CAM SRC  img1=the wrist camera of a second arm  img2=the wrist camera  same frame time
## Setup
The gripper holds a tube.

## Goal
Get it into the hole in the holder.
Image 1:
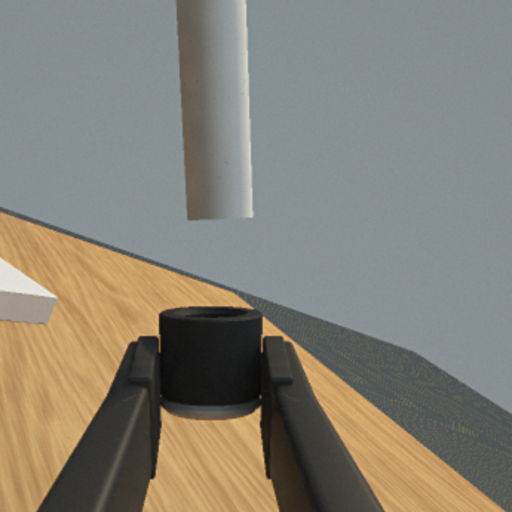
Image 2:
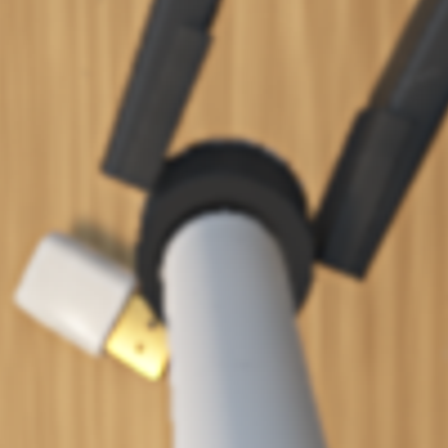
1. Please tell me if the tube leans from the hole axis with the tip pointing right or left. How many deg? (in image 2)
left, 3 degrees
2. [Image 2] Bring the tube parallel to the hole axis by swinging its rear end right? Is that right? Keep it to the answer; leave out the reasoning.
no
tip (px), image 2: x=223, y=272
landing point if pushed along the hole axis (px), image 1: x=219, y=315
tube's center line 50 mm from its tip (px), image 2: x=243, y=404
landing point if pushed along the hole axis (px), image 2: x=224, y=225
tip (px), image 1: x=220, y=218
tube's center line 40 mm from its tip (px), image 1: x=212, y=34
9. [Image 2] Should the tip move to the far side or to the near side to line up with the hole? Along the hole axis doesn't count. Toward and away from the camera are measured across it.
far side
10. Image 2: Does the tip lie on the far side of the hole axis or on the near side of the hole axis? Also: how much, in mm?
near side, 5.5 mm
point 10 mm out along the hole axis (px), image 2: x=224, y=285
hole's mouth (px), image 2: x=225, y=264
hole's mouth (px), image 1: x=210, y=312
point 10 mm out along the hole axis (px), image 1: x=210, y=271
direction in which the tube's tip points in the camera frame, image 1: [0.05, 0.98, 0.21]
